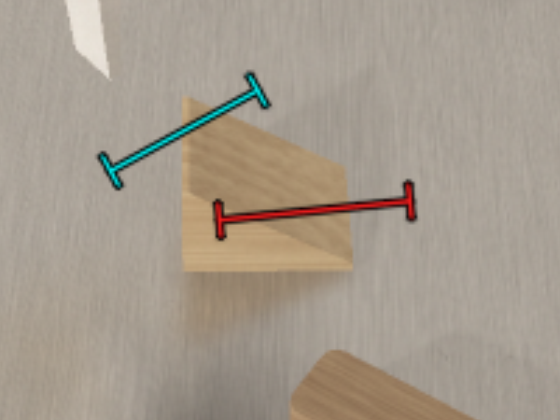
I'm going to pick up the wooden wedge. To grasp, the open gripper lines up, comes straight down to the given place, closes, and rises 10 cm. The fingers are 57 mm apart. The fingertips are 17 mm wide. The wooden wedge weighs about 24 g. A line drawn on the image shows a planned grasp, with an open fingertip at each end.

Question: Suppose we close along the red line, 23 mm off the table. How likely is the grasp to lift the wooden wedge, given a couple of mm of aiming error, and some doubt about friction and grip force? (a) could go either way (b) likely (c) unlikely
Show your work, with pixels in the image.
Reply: Open fingertips: (219, 220) and (409, 201)
Way in: a finger hits the wooden wedge at (206, 186).
Answer: c
